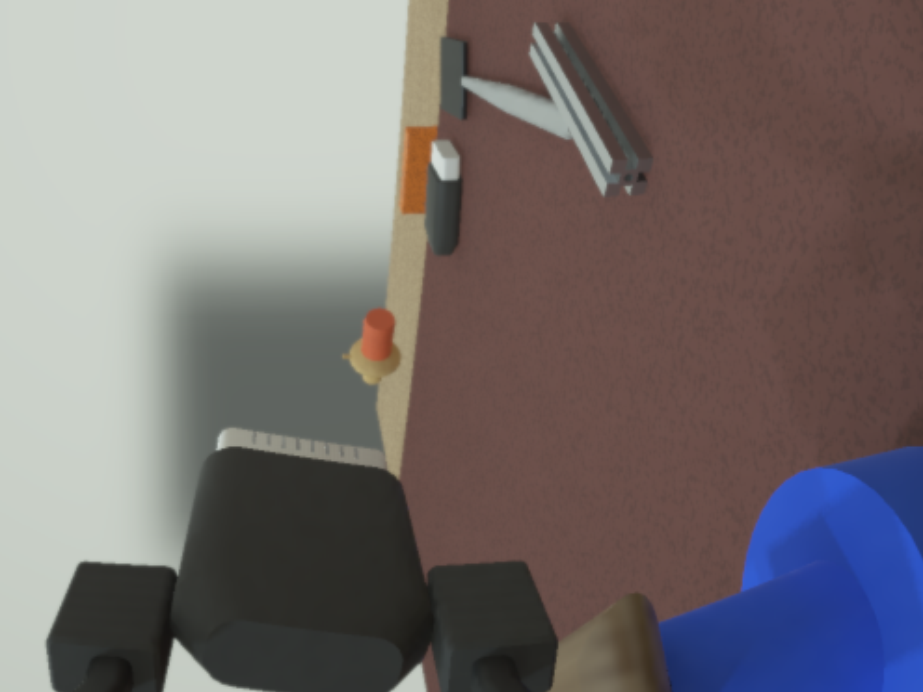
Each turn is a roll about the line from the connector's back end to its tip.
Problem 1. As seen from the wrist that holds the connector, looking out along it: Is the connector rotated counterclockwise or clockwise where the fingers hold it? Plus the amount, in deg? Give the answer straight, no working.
clockwise, 10.1°
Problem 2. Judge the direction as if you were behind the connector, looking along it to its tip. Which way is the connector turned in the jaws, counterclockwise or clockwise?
clockwise
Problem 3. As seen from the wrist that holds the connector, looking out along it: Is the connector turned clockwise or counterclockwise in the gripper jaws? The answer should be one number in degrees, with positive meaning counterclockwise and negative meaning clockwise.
-10.1
